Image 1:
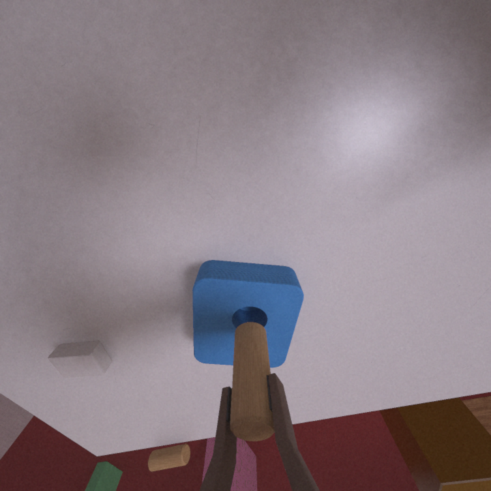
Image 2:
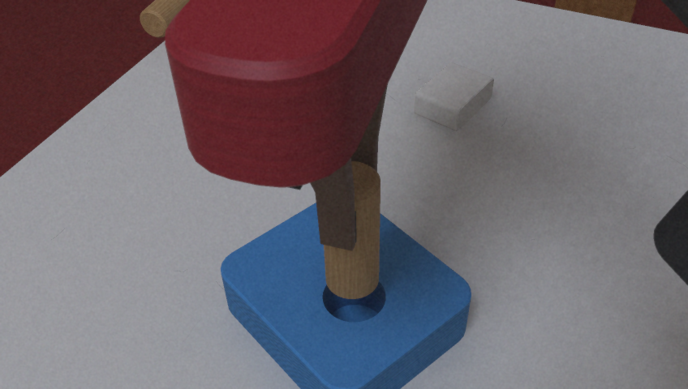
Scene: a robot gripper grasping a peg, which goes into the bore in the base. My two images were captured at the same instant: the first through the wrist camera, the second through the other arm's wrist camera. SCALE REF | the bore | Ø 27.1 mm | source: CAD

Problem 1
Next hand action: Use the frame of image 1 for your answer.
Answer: It's lined up and straight, so push it straight in.
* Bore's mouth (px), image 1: [249, 320]
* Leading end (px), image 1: [250, 331]
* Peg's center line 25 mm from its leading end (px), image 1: [251, 365]
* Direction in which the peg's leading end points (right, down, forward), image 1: [0.00, -0.46, 0.89]
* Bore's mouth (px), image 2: [354, 296]
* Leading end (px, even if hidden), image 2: [352, 280]
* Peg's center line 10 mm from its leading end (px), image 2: [352, 264]
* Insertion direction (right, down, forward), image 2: [0.02, 0.72, 0.69]
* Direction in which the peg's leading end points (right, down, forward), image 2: [0.02, 0.73, 0.69]
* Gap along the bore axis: 10 mm
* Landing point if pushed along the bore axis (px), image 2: [352, 295]
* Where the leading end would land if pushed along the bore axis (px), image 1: [250, 320]
